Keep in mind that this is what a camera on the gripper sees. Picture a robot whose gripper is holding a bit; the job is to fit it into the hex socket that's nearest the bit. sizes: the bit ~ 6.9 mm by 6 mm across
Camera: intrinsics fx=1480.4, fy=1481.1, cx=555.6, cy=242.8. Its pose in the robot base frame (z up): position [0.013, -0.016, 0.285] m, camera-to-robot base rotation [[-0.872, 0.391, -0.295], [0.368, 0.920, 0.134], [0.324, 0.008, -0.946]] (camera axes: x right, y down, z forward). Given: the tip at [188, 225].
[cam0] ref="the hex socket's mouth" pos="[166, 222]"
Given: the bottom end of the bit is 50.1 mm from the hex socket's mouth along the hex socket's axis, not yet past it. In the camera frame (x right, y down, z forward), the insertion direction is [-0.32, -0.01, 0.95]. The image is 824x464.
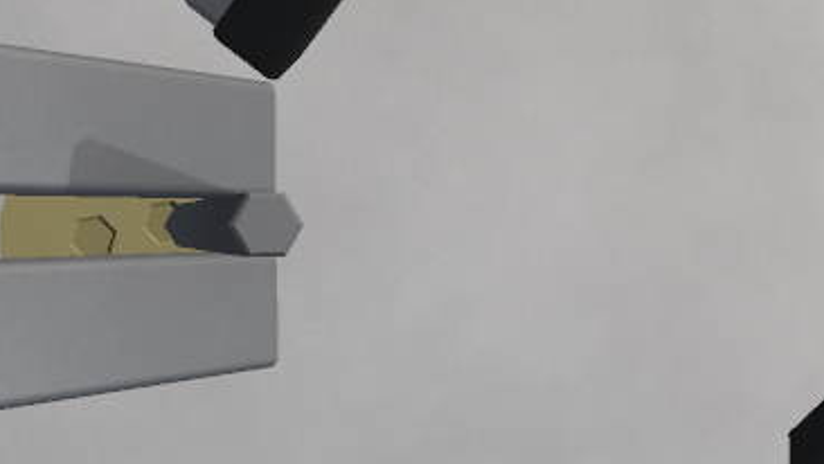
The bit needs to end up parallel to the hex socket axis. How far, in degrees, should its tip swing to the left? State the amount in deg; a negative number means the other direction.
-0.1
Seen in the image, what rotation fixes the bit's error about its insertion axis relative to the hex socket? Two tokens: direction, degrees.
anticlockwise 11.9
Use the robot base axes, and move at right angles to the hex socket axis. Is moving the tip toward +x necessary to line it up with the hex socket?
no
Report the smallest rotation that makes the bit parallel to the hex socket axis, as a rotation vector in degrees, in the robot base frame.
[0, 0, 0]
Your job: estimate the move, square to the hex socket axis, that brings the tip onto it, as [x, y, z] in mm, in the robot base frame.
[-0.8, -0.4, 0.0]
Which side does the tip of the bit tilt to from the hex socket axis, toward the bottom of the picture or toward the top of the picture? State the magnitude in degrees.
0.2° up
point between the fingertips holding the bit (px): [246, 224]
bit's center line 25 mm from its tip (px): [206, 225]
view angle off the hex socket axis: 4.2°
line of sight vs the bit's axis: 5.1°
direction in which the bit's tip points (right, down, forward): [-0.33, -0.01, 0.95]
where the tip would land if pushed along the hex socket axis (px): [162, 226]
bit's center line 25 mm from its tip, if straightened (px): [206, 224]
